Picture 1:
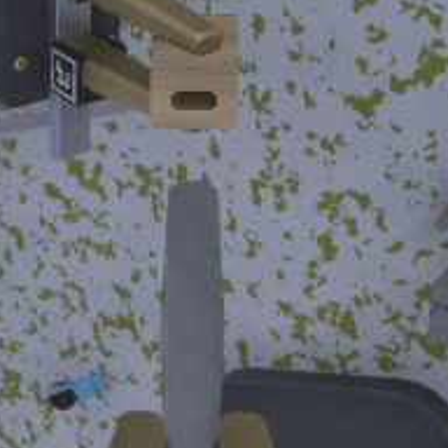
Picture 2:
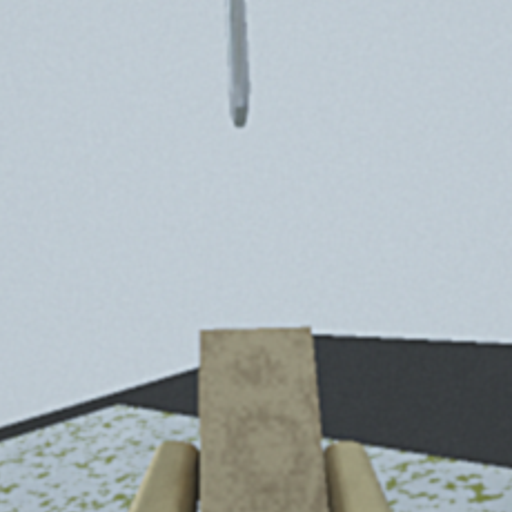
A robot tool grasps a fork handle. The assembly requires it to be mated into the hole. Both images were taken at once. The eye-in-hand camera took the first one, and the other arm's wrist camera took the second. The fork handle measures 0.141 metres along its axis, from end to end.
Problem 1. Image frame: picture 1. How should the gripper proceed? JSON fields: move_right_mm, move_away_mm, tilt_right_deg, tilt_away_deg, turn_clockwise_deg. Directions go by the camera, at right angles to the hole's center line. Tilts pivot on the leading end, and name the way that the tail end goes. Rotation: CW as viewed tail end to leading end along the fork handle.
{"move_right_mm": 0.0, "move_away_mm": 0.0, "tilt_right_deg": 0, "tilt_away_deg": 0, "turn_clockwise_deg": 0}
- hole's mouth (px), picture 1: (194, 101)
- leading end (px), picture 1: (193, 184)
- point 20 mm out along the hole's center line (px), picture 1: (193, 131)
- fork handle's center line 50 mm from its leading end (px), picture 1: (192, 322)
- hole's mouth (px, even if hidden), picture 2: (251, 361)
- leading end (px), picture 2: (240, 117)
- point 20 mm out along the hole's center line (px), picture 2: (246, 248)
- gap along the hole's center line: 48.2 mm
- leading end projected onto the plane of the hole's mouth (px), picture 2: (251, 361)
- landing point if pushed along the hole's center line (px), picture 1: (194, 101)
